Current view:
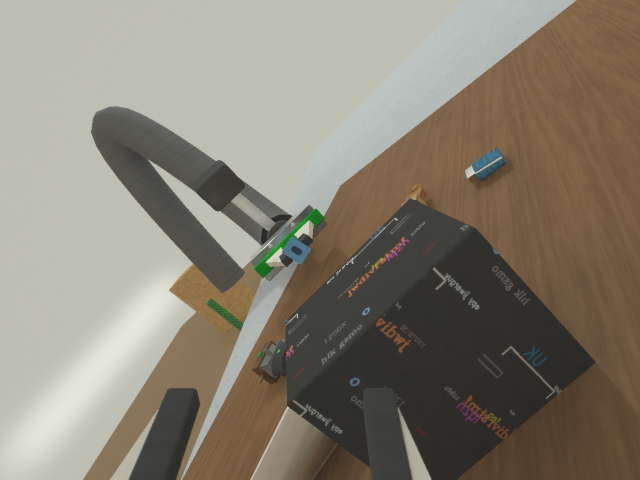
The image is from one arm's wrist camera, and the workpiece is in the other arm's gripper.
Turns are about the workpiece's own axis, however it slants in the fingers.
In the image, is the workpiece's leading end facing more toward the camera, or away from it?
Toward

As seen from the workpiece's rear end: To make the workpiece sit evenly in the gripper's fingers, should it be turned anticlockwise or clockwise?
Anticlockwise

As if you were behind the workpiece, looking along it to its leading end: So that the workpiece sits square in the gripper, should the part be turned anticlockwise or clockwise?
Anticlockwise

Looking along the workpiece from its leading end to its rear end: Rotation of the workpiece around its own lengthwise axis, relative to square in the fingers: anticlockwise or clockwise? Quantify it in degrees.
12° anticlockwise
